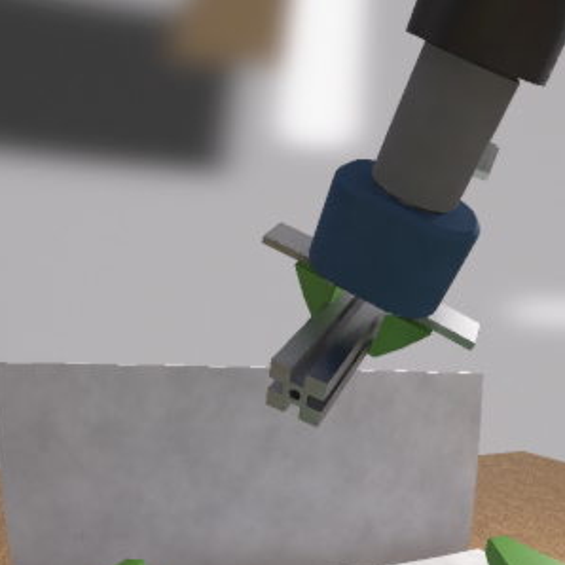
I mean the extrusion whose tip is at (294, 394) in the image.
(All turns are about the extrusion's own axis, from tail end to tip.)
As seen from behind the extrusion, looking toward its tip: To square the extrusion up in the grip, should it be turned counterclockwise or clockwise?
counterclockwise
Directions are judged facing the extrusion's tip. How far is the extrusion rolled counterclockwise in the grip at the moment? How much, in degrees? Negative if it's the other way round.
8
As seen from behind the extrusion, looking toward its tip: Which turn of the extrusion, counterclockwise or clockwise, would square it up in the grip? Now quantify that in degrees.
counterclockwise, 8°
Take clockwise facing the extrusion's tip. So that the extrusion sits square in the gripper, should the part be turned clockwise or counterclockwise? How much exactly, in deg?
clockwise, 8°
